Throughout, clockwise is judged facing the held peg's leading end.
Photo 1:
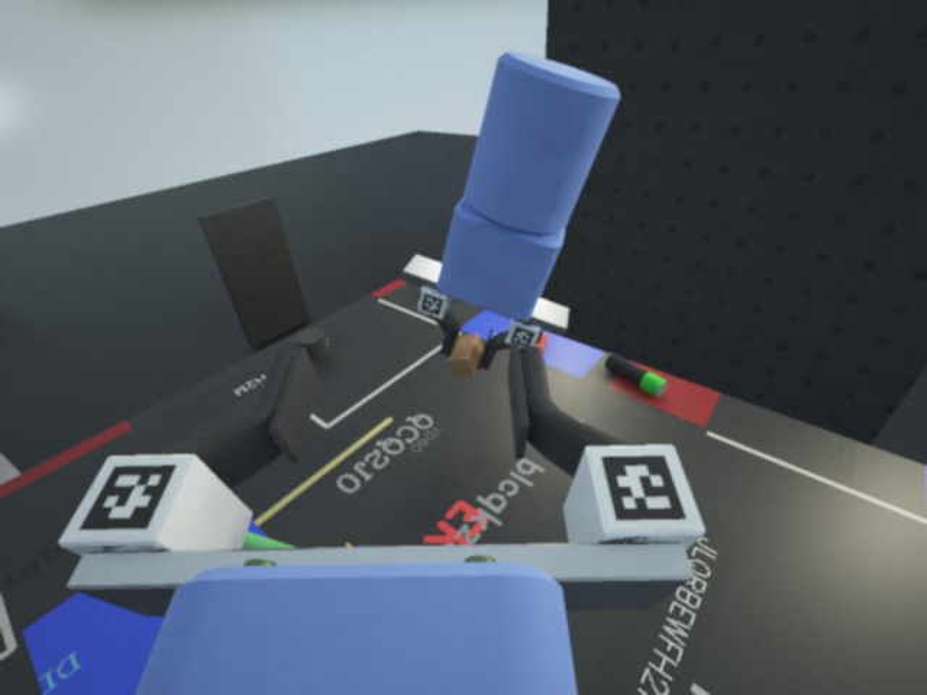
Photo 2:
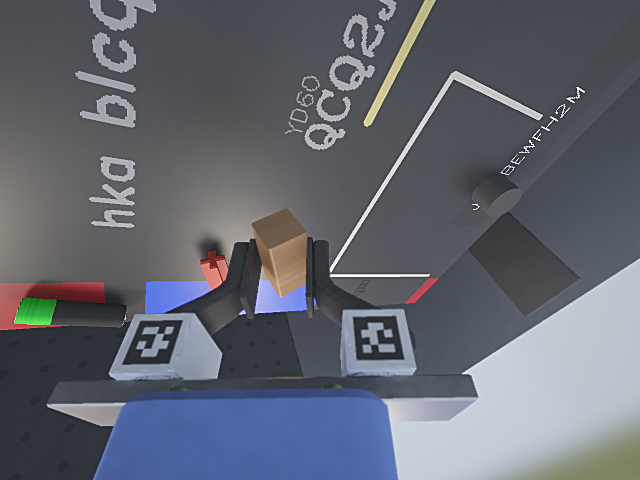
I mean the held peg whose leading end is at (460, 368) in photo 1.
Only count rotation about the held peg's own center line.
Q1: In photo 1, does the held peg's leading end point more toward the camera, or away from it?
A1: toward

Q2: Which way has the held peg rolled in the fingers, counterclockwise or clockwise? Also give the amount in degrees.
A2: counterclockwise, 32 deg
